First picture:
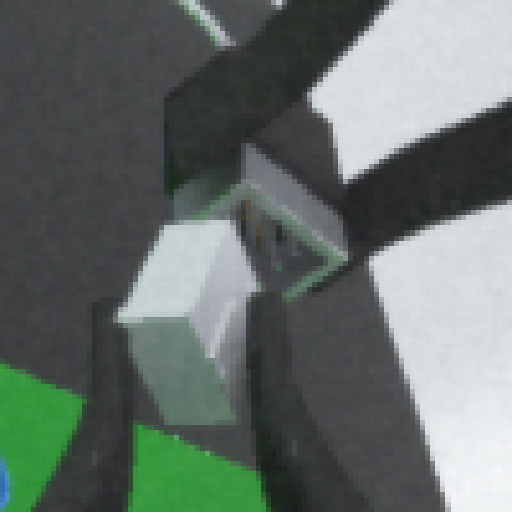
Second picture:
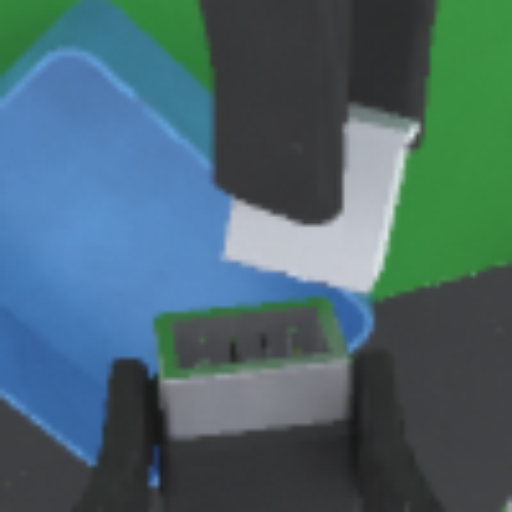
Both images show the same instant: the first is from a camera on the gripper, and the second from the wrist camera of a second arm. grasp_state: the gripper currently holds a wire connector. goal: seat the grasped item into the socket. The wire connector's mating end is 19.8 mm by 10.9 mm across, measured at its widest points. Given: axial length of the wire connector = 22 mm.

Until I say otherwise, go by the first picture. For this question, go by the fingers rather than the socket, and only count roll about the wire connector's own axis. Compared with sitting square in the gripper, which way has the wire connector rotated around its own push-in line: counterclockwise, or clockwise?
It has rotated counterclockwise, by 19 degrees.
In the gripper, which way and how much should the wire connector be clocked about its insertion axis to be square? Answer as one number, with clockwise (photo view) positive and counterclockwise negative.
19°
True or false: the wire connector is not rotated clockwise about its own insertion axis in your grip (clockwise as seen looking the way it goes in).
True
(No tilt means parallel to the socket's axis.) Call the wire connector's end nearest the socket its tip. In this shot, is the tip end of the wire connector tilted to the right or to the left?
It's tilted to the right.
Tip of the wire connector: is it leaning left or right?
Right.
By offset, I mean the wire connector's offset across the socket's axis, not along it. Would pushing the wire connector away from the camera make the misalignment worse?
No
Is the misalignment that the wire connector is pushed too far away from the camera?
No
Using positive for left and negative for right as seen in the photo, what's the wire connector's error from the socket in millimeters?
+7.2 mm
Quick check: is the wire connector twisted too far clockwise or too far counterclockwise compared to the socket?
clockwise
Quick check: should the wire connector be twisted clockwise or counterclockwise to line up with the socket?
counterclockwise
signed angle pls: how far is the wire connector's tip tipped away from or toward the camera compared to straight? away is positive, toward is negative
+4°
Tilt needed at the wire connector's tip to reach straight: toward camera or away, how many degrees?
Toward, 4°
